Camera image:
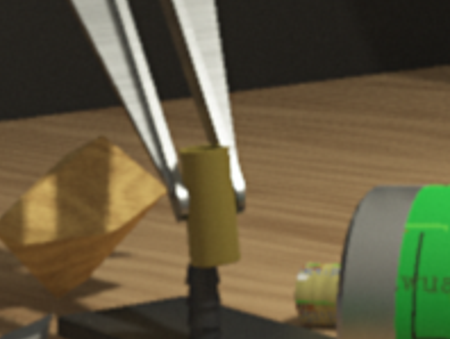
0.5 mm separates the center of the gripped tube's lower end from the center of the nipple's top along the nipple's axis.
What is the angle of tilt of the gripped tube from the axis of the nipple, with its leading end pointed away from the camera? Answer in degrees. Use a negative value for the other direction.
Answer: 1
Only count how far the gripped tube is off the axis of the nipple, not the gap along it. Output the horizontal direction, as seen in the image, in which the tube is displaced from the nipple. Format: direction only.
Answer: right
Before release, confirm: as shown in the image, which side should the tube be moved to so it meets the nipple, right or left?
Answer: Left
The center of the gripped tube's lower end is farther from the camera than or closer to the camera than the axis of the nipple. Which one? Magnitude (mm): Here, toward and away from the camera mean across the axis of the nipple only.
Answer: Hard to tell from this view: somewhere between 5.0 mm closer and 10.0 mm farther. A closer look or another angle would help.
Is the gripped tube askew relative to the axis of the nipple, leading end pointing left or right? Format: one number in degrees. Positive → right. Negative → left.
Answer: 3
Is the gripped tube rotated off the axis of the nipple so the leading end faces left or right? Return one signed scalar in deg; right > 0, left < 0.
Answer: 3
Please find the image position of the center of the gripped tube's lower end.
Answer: (215, 261)
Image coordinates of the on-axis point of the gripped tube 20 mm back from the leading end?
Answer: (208, 190)
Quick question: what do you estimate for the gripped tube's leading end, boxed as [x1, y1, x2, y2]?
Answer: [190, 256, 240, 267]
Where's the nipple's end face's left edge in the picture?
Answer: (187, 263)
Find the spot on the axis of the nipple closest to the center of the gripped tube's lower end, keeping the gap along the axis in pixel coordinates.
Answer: (201, 261)
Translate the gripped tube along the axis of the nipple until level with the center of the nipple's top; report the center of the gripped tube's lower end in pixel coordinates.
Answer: (215, 263)
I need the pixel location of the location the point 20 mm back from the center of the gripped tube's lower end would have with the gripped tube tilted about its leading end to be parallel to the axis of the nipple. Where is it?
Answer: (212, 190)
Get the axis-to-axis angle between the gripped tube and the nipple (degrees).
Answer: 3
